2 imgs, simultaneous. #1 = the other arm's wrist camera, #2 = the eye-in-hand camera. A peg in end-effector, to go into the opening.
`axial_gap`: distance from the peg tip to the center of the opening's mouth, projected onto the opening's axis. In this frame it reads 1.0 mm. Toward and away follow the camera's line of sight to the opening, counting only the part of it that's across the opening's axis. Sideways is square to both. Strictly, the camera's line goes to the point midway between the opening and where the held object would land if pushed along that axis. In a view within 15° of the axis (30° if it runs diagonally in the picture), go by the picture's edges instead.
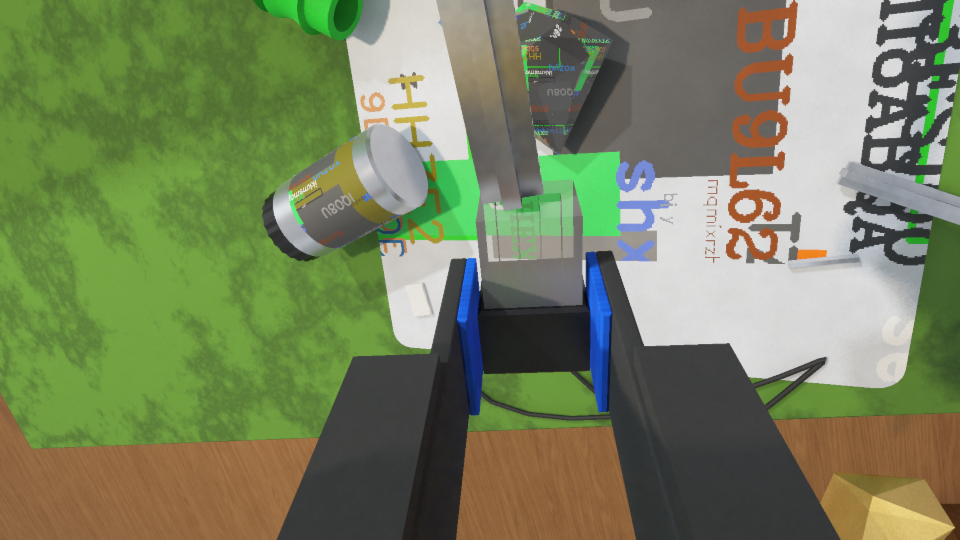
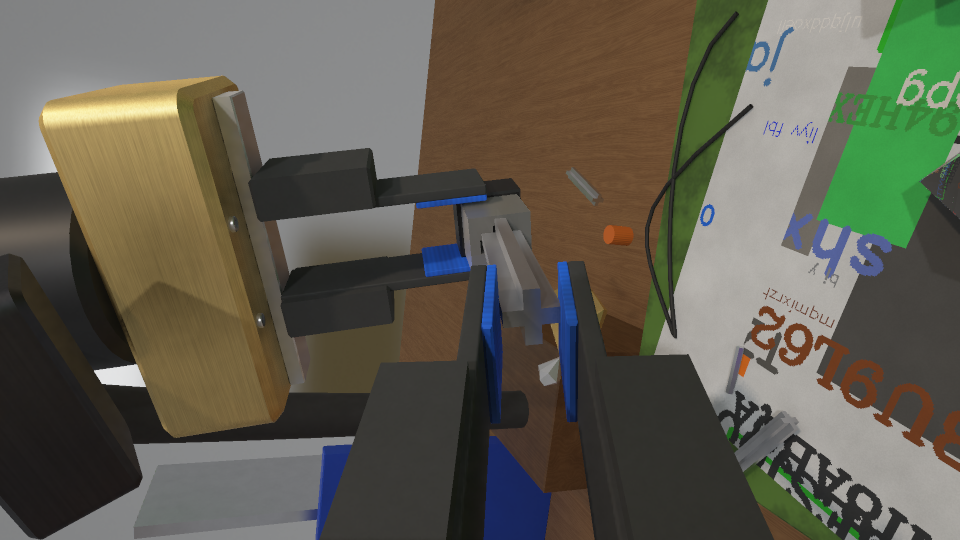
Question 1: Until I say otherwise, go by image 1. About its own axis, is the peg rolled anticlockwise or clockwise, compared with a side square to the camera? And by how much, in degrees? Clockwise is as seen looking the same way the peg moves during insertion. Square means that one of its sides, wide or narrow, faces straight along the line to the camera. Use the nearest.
Clockwise, 5°
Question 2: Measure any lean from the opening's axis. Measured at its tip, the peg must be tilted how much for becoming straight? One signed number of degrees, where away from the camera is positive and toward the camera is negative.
-5°
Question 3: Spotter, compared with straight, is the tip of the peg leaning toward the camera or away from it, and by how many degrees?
Away from the camera, 5°
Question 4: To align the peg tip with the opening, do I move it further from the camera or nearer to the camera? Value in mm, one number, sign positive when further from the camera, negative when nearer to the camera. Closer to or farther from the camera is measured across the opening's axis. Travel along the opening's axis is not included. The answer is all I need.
-0.1
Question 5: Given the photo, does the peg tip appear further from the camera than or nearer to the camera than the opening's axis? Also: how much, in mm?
Further, 0.1 mm
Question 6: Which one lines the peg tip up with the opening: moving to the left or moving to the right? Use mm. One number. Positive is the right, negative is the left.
3.0
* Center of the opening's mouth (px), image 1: (527, 199)
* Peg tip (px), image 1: (513, 195)
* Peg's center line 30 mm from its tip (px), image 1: (484, 45)
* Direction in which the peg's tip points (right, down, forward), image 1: [0.21, 0.82, 0.54]
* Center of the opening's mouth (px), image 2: (501, 244)
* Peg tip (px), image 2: (501, 237)
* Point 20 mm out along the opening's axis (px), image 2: (513, 269)
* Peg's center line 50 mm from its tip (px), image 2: (522, 290)
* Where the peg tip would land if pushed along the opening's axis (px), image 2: (500, 236)
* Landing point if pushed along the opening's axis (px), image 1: (513, 199)
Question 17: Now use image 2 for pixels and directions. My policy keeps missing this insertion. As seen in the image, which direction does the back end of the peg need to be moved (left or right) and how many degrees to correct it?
Right, 2 degrees
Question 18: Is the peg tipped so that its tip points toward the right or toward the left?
Its tip points toward the right.
